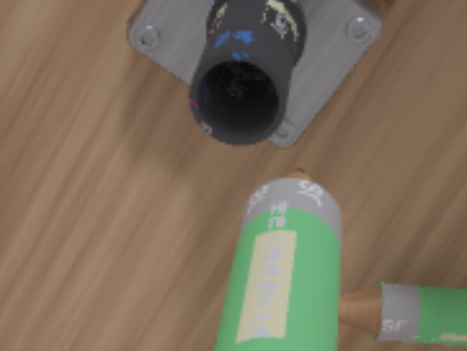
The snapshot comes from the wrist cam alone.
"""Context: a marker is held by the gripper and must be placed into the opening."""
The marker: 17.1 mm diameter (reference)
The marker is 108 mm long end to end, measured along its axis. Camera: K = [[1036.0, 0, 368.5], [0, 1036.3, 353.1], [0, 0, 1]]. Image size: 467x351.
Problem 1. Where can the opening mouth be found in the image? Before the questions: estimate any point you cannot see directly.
(237, 100)
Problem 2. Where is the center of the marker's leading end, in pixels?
(299, 172)
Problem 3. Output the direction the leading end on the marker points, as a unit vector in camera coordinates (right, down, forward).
[0.00, -0.57, 0.82]
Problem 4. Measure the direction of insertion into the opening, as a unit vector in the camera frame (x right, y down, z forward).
[0.00, -0.57, 0.82]
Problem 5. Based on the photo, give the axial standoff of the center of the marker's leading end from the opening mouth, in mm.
35 mm
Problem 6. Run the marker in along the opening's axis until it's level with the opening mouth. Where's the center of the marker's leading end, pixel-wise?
(308, 102)
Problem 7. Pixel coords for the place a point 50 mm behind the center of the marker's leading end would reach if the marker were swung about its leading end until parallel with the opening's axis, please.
(281, 316)
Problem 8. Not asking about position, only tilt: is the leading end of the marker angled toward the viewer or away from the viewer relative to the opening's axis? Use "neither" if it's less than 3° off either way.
neither
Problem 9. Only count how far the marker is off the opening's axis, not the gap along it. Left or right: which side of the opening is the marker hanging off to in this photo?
right
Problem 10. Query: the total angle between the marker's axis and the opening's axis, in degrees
1°
